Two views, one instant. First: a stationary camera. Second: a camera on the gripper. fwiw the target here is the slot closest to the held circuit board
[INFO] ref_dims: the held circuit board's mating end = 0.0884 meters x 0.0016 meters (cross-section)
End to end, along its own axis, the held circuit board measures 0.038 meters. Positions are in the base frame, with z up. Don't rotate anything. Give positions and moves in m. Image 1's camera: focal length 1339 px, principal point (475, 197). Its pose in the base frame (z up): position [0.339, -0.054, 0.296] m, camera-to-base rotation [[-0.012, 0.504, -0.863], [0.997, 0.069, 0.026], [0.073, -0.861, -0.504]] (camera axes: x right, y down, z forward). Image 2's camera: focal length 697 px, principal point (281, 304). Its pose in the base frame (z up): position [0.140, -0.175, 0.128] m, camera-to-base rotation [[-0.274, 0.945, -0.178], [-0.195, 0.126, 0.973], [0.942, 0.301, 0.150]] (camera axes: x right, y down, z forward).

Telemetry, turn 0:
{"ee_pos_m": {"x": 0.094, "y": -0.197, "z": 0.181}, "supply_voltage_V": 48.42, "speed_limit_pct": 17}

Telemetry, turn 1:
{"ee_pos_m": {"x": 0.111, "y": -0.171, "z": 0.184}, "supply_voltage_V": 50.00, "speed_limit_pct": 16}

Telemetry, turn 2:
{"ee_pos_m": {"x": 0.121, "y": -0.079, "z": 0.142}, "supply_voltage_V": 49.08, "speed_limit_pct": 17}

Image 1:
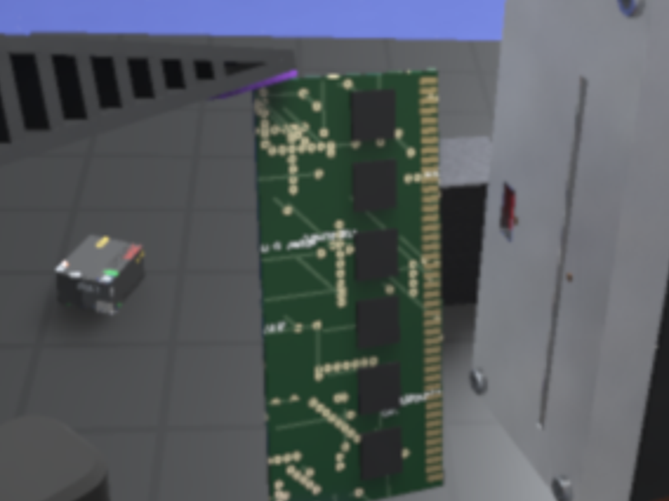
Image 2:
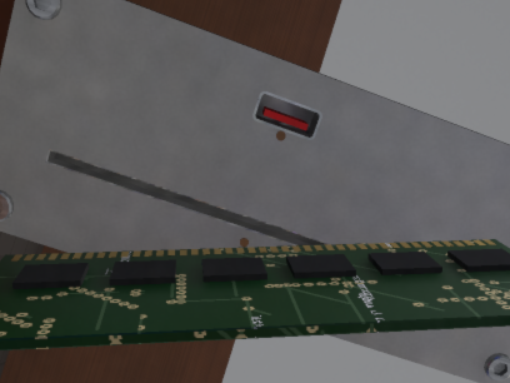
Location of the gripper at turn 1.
{"x": 0.111, "y": -0.171, "z": 0.184}

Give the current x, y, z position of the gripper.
{"x": 0.121, "y": -0.079, "z": 0.142}

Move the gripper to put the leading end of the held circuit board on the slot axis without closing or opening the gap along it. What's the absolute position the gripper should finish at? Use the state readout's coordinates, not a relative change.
{"x": 0.123, "y": -0.078, "z": 0.141}
